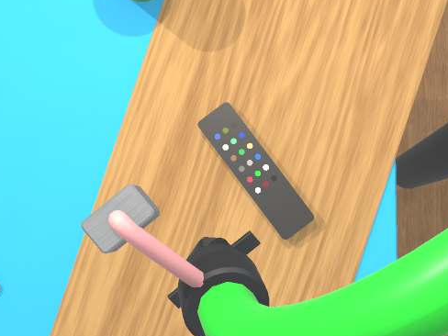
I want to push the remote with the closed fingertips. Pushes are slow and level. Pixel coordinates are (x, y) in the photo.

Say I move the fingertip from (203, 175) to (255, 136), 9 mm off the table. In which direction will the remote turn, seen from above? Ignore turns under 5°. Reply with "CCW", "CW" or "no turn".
CW
